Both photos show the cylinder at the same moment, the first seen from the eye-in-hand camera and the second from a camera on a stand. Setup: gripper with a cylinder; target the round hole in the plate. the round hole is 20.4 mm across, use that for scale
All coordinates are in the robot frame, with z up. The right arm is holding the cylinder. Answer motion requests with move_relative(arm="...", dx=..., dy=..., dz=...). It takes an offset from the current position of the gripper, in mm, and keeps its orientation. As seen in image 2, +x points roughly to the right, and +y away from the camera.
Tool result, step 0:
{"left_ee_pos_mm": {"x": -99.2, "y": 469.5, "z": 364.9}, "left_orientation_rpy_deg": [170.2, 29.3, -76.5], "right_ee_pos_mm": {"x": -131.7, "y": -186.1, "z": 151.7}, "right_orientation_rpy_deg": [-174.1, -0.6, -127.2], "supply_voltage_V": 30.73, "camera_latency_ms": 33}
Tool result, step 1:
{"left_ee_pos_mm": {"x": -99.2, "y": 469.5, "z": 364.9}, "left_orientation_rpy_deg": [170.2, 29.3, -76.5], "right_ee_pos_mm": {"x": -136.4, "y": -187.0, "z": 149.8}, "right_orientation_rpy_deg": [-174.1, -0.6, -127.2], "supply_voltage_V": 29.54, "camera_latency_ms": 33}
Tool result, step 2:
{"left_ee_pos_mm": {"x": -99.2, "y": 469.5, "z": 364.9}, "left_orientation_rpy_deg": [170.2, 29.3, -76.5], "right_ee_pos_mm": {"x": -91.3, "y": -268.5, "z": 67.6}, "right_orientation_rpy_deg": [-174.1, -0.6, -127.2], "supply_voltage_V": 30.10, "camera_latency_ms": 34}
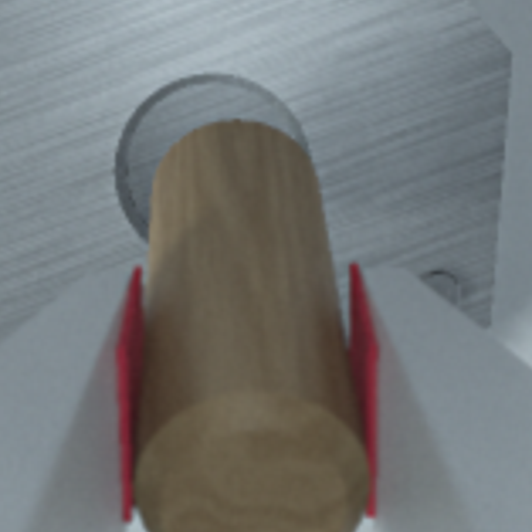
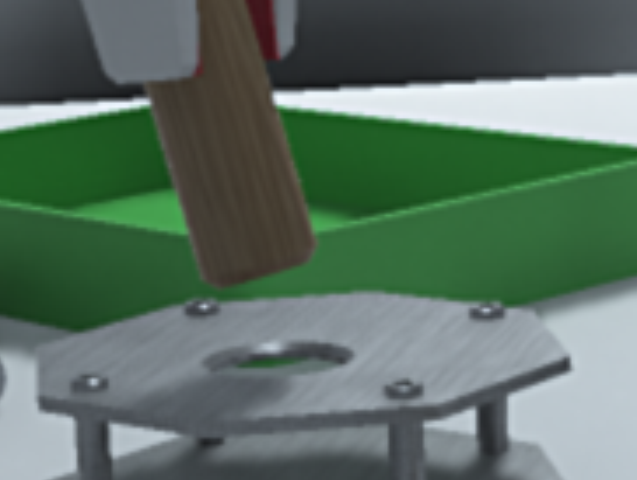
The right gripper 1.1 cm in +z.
move_relative(arm="right", dx=0.0, dy=0.0, dz=11.0)

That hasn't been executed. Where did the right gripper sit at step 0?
{"x": -131.7, "y": -186.1, "z": 151.7}
